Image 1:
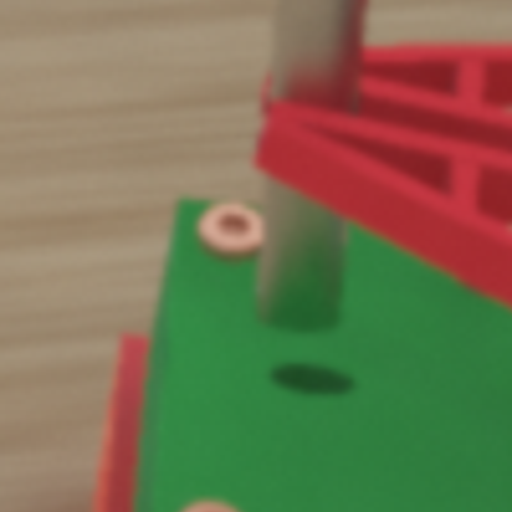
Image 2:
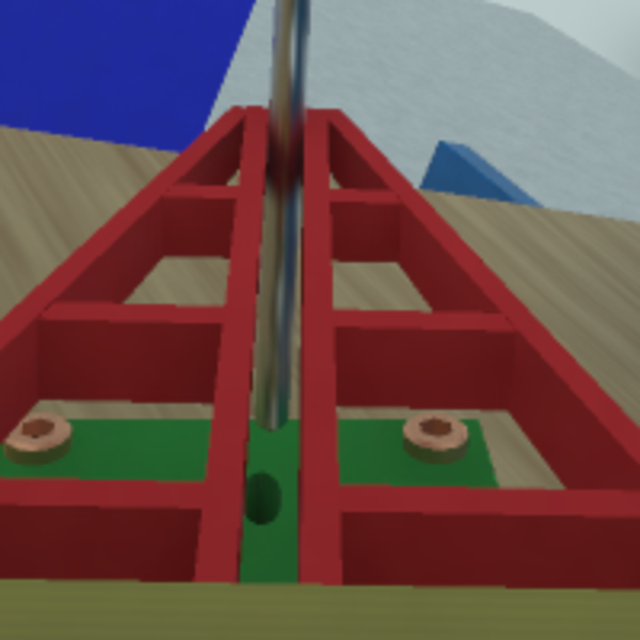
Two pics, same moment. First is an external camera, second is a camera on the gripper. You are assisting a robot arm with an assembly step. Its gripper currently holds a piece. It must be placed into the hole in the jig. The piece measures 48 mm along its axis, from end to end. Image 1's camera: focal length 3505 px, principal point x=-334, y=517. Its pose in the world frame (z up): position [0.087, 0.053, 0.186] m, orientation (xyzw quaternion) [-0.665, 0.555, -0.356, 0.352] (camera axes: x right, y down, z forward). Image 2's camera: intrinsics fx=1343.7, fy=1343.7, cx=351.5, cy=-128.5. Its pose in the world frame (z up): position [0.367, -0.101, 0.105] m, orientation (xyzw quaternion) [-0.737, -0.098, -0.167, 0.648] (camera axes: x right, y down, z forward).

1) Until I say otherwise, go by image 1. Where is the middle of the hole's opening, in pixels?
x=311, y=379
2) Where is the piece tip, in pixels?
x=297, y=320
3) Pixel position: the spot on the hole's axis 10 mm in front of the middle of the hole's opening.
x=329, y=308
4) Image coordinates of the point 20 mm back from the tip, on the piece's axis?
x=309, y=163
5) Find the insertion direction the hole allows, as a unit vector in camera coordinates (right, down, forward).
[-0.03, 0.65, 0.76]
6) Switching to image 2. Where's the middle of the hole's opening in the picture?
x=261, y=497
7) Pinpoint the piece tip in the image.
x=271, y=414
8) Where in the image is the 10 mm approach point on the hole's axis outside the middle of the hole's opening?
x=264, y=399
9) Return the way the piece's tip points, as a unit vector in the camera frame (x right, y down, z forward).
[-0.05, 1.00, 0.02]
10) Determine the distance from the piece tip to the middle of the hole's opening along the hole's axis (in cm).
0.70
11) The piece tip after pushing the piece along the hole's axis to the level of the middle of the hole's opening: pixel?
x=269, y=481
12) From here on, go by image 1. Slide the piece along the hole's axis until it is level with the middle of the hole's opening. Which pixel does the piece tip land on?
x=285, y=370
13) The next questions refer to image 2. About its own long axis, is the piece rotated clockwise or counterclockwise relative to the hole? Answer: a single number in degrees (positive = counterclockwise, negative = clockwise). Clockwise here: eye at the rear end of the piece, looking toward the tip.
-2
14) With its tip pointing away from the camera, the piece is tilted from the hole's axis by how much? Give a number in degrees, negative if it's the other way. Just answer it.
-7
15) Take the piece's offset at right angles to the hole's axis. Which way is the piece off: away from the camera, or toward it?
away
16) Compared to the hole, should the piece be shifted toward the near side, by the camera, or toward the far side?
Toward the near side, 2.6 mm.
